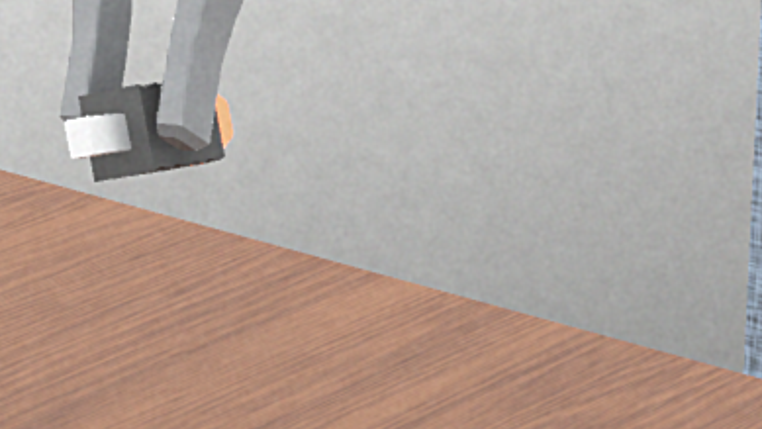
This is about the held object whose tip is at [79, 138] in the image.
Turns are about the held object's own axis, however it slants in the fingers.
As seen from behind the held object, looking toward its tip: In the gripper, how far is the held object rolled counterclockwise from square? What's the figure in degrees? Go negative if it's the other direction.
-15
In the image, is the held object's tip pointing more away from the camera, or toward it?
Toward
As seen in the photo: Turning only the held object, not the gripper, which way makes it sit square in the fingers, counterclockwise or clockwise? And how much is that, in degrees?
Clockwise, 15°
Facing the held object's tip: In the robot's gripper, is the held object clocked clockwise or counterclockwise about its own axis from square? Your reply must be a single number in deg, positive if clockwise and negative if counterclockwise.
-15
